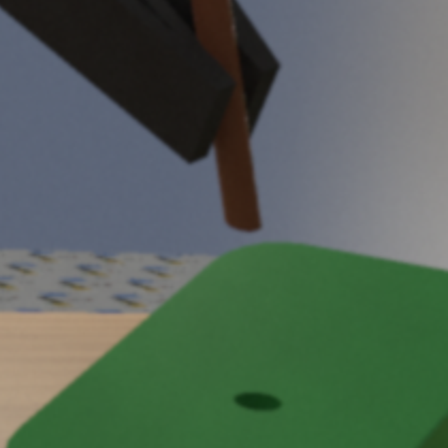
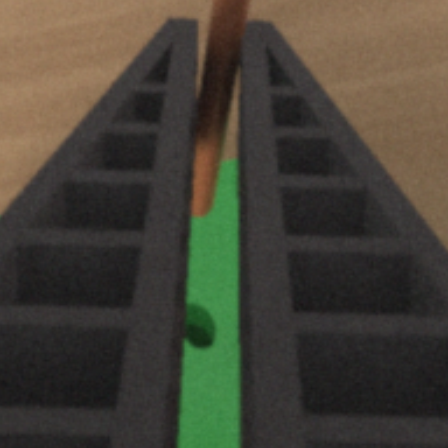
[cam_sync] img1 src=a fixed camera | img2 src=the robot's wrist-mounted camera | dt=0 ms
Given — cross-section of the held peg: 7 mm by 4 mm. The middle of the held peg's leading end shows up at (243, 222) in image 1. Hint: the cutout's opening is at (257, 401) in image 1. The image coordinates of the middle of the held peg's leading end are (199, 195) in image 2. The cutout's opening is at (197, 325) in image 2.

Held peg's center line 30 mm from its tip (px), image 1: (216, 40)
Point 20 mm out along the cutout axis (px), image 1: (248, 285)
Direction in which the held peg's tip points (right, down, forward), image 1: [0.16, 0.87, 0.47]
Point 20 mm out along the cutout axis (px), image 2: (198, 243)
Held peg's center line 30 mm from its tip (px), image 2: (227, 26)
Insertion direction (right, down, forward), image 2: [-0.01, 0.65, 0.76]
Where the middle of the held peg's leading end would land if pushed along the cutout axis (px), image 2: (197, 325)
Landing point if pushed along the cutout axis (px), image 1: (257, 401)
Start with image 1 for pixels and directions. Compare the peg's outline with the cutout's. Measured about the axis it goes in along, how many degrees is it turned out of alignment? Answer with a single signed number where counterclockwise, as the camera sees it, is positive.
-19 degrees
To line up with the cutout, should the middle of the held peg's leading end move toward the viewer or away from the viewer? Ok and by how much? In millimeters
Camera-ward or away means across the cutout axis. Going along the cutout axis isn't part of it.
Away, 0.1 mm
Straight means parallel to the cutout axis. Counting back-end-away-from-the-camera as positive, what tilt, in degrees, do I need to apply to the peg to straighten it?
5 degrees
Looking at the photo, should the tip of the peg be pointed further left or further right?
It should be pointed further left.
